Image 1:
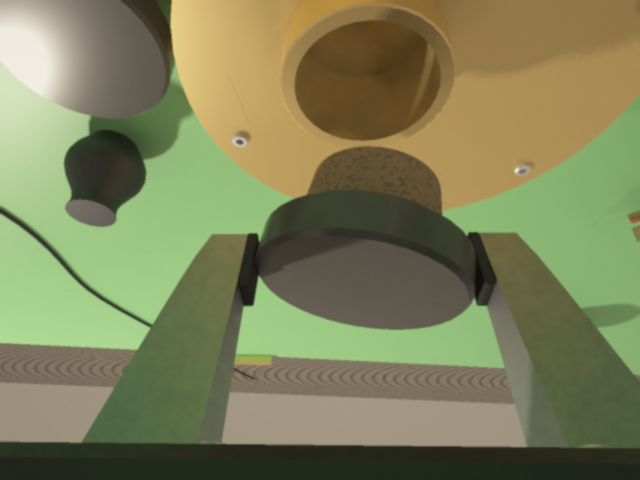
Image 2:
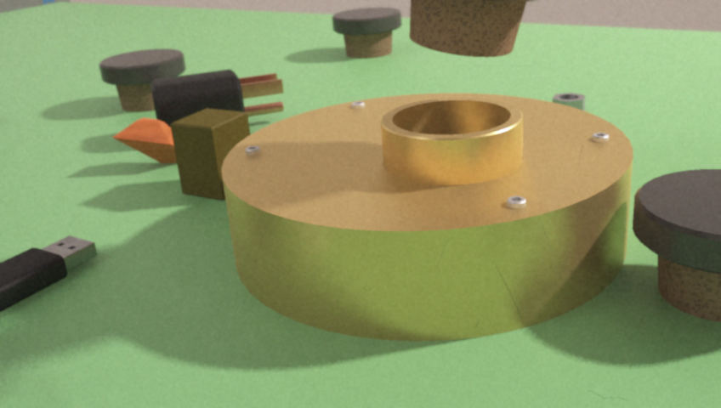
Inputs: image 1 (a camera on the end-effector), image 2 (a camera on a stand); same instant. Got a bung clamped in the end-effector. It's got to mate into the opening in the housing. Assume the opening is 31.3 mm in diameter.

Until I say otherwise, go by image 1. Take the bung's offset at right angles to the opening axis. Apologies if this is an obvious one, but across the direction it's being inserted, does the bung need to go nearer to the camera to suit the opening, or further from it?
nearer
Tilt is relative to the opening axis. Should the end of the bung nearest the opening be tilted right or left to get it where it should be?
left
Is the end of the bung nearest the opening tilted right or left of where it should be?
right
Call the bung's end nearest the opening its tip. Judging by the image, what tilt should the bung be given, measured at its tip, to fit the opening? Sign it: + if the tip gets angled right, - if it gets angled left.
-10°
